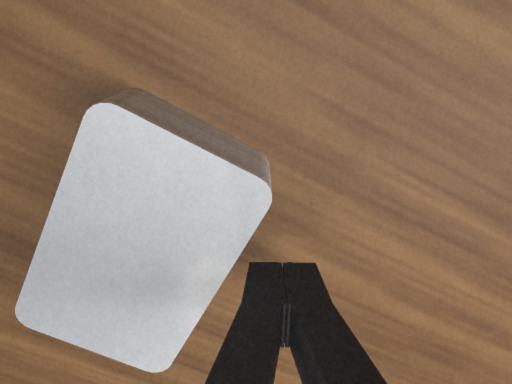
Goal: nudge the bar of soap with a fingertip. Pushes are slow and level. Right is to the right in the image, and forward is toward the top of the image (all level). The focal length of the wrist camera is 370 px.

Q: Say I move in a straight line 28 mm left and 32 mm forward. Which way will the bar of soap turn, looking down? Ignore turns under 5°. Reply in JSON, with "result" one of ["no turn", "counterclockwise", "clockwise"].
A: {"result": "counterclockwise"}
